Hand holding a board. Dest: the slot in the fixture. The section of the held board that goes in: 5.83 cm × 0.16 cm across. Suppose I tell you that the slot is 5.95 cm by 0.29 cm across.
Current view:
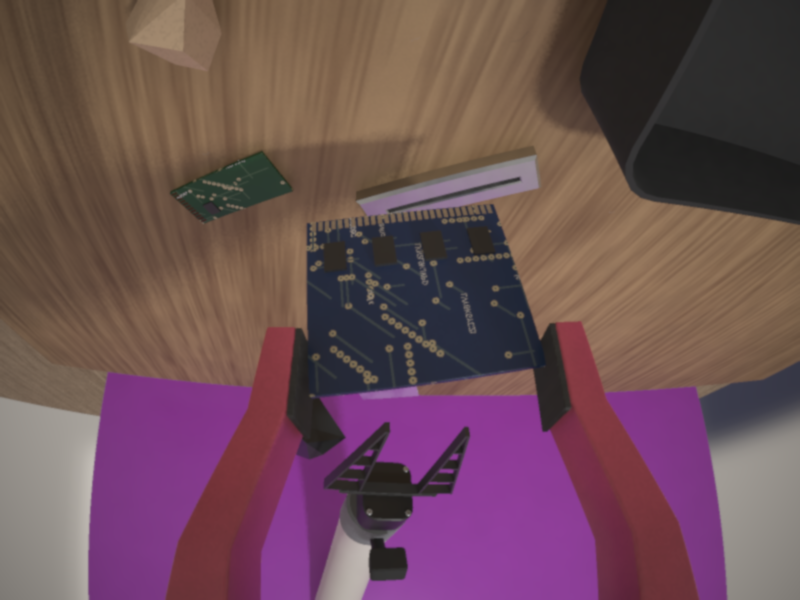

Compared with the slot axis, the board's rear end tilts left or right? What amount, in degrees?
6 degrees right
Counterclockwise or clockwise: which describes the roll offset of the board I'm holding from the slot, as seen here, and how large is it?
Clockwise, 19°.
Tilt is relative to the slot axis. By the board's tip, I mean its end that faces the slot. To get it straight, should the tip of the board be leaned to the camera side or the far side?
Lean it 4° to the camera side.
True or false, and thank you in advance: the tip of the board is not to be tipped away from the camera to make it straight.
True
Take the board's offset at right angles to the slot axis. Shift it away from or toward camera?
Away
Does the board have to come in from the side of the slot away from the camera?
No
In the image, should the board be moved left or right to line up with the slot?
Right
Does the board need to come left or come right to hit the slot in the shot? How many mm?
Right, 18.9 mm
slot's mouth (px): (452, 195)
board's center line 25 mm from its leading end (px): (413, 279)
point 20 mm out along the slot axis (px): (458, 232)
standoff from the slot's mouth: 38.9 mm
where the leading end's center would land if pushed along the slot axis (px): (396, 132)
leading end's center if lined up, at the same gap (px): (464, 272)
